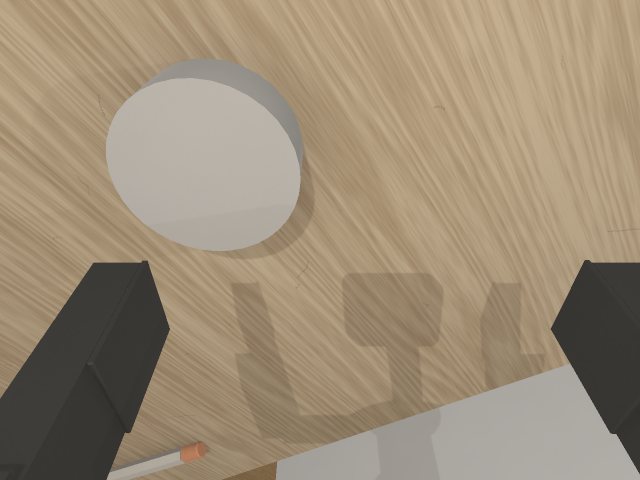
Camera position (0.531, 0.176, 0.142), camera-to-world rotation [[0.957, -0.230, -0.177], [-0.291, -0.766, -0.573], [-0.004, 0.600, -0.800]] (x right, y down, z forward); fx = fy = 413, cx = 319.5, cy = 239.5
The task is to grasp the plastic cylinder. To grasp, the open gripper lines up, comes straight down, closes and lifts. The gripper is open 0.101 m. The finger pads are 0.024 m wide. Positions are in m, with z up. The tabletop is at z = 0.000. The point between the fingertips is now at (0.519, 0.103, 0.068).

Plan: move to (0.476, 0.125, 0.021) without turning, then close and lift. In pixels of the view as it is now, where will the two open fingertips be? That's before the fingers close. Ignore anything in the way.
(52, 175) and (360, 174)

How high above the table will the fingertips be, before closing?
0.021 m

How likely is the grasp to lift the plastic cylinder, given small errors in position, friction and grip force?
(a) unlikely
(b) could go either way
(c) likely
b
